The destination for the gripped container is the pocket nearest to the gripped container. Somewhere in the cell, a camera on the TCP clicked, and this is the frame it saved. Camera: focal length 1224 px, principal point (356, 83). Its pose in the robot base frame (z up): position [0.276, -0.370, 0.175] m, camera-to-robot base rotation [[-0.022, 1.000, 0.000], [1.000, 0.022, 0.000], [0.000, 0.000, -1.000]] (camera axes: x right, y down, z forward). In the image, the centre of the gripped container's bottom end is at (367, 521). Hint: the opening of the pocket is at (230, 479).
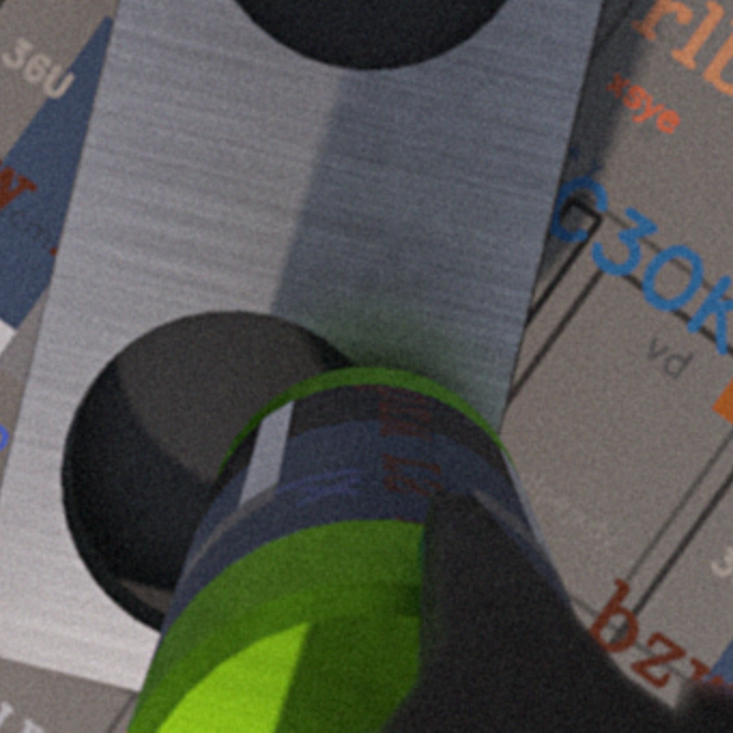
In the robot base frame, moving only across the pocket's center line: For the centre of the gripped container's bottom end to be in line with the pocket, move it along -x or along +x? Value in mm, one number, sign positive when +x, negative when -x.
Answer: -3

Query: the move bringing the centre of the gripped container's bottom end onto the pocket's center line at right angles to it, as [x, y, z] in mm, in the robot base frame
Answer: [-3.1, -21.6, 0.0]

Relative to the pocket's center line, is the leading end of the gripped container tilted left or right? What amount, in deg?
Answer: 0°

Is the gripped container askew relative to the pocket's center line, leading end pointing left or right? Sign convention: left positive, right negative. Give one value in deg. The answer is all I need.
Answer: 0

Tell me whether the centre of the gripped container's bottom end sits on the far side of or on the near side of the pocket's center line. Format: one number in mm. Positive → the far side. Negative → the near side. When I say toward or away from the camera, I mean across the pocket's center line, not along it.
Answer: 1

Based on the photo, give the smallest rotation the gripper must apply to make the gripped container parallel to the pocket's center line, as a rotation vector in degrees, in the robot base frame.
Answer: [0, 0, 0]
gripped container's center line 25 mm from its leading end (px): (369, 589)
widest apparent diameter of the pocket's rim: 339 px
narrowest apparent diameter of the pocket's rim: 336 px
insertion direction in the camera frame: [0.00, 0.00, 1.00]
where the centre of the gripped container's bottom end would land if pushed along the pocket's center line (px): (366, 502)
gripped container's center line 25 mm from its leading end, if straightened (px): (369, 589)
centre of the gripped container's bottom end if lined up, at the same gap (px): (224, 497)
